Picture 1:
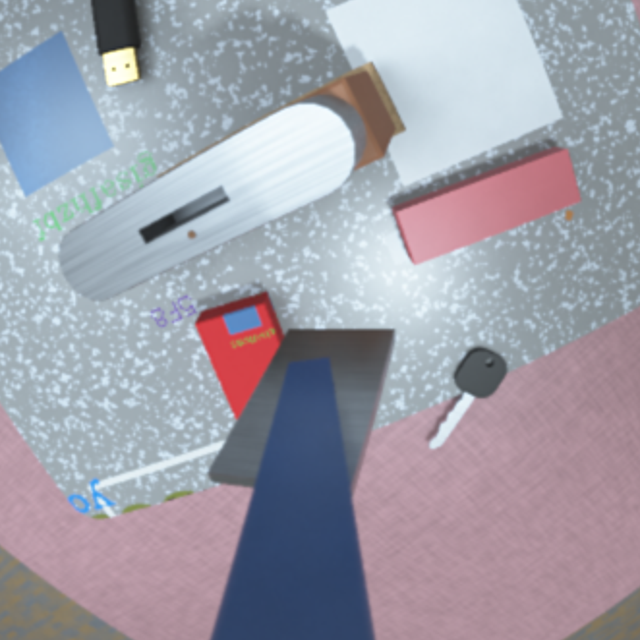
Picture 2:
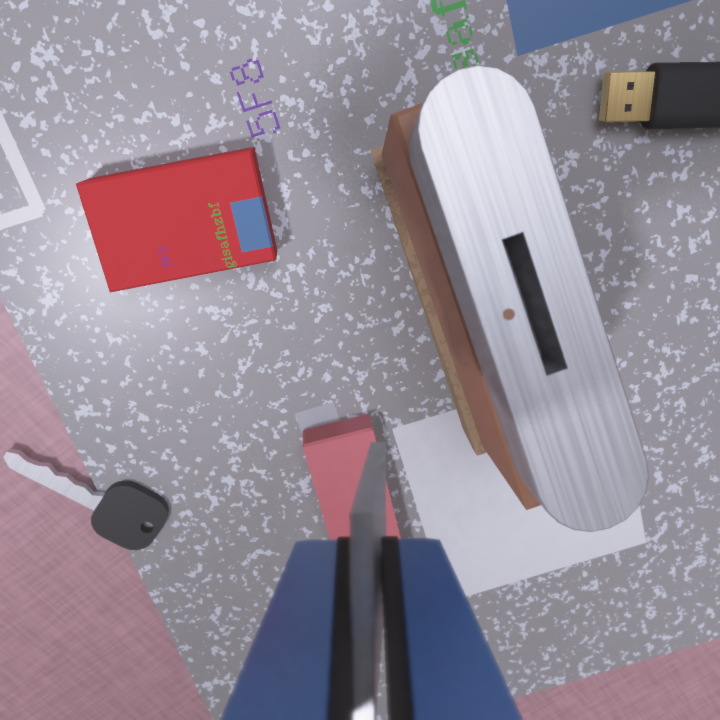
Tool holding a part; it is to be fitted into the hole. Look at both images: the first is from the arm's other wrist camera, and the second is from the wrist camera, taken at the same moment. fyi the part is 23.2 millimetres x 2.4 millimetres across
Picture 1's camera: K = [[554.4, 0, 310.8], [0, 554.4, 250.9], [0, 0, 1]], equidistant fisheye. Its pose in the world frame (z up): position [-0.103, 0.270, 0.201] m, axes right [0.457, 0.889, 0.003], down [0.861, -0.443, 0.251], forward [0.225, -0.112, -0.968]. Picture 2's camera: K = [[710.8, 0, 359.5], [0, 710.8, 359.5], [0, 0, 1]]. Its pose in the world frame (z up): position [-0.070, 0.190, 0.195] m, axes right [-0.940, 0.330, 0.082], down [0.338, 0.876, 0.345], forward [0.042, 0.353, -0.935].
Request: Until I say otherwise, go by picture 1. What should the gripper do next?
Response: Swing the part's back end 4 degrees to the right and 5 degrees toward the top of the picture, pivoting on its leading end. Twist it 19 degrees anticlockwise, as seen from its back end. Move the part 37.3 mm to the left and 21.7 mm toward the top of the picture. Then push it straight in.
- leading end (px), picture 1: (341, 333)
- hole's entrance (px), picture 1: (181, 216)
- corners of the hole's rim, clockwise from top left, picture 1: (137, 230), (221, 185), (230, 200), (145, 244)
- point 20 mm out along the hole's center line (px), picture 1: (139, 246)
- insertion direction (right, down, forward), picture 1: [0.20, -0.35, 0.92]
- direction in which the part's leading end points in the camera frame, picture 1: [0.26, -0.42, 0.87]
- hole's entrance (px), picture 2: (535, 304)
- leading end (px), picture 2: (379, 510)
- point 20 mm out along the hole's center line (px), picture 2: (570, 313)
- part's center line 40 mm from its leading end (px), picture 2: (364, 607)
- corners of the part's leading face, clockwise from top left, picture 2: (371, 441), (385, 441), (387, 578), (372, 578)
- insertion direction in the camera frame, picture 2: [0.00, -0.14, 0.99]
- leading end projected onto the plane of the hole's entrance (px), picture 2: (377, 497)
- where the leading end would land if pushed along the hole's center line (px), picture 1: (345, 319)
